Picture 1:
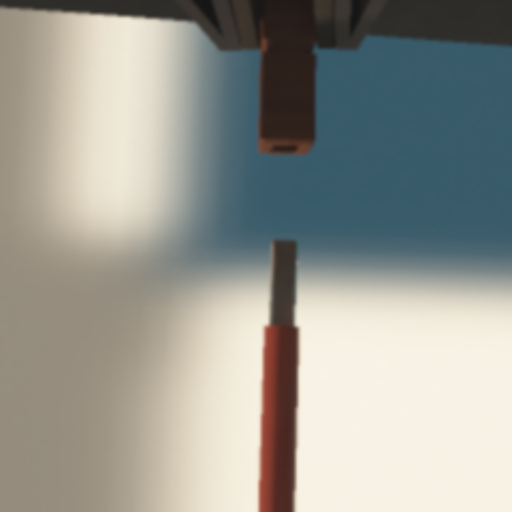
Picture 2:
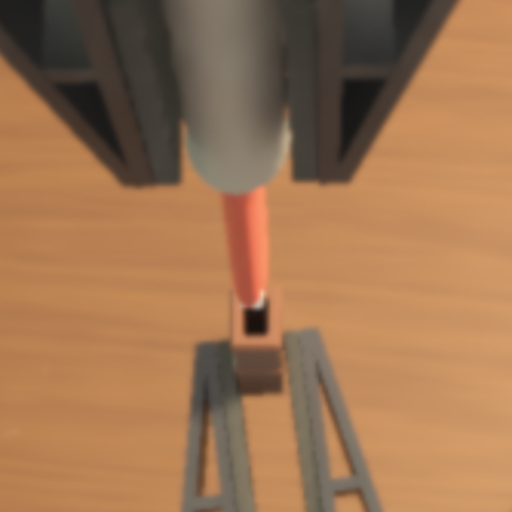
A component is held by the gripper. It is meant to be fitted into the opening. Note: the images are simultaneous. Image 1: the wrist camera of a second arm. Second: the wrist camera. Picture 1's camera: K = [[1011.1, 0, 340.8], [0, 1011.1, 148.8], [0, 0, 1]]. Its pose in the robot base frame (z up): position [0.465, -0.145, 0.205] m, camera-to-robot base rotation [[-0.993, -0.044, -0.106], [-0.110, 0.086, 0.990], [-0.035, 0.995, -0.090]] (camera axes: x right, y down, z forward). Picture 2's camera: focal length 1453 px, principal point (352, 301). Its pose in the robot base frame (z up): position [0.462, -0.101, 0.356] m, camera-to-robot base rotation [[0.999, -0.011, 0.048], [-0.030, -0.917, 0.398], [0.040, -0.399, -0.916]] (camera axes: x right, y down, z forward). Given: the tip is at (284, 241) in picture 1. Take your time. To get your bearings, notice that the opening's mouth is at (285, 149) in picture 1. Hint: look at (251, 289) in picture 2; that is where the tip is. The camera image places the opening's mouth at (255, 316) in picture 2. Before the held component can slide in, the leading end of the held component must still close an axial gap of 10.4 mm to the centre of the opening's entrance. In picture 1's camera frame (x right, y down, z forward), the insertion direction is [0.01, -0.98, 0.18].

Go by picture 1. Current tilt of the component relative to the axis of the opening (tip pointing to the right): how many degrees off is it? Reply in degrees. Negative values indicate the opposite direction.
0.6
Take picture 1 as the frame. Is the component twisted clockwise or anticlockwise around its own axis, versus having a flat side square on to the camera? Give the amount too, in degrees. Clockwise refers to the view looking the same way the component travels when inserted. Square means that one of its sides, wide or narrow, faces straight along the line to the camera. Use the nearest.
3.1 degrees clockwise
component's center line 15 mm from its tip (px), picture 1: (280, 381)
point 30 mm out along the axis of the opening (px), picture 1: (280, 426)
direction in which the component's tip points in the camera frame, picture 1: [0.02, -0.98, 0.18]
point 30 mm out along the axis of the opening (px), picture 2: (243, 225)
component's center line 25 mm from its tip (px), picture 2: (243, 205)
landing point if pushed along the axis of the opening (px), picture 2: (255, 316)
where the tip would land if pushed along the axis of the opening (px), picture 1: (285, 149)
